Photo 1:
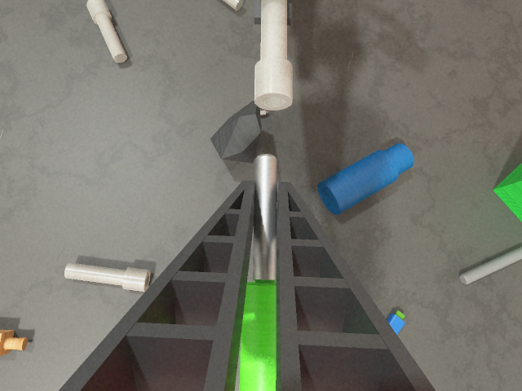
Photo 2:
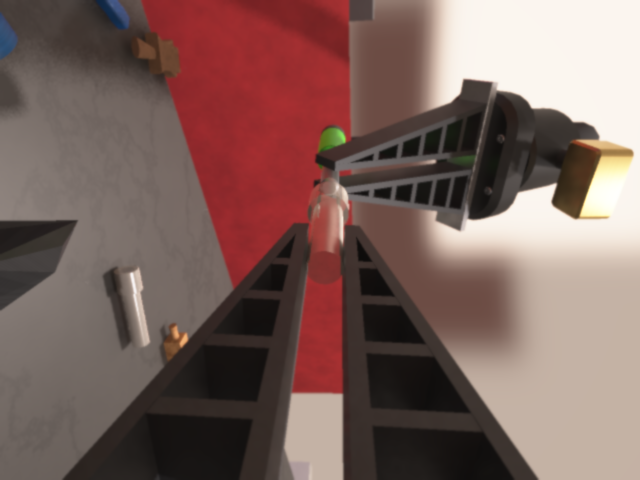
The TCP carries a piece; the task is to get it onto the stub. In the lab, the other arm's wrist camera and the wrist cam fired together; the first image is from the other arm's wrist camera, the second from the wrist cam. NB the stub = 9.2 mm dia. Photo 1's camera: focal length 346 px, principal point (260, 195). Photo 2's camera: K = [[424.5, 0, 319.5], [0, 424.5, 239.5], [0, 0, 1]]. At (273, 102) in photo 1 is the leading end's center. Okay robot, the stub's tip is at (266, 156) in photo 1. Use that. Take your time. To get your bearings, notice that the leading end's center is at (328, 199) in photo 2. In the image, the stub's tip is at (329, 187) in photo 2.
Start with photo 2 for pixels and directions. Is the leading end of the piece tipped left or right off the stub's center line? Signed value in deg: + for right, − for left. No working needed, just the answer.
0
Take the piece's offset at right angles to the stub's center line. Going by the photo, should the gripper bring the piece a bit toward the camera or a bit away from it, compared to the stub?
A bit away from the camera, 3 mm.
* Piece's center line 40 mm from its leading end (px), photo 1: (274, 20)
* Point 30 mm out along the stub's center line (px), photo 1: (266, 89)
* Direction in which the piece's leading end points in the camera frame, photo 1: [-0.01, 0.98, -0.20]
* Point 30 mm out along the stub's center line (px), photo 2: (327, 210)
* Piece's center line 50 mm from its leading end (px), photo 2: (325, 253)
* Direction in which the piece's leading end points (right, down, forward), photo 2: [0.04, -0.44, 0.90]
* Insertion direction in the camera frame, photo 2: [0.04, -0.44, 0.90]
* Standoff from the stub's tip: 24 mm
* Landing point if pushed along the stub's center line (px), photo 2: (330, 182)
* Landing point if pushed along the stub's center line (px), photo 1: (273, 156)
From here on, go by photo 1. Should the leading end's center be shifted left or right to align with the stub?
Left
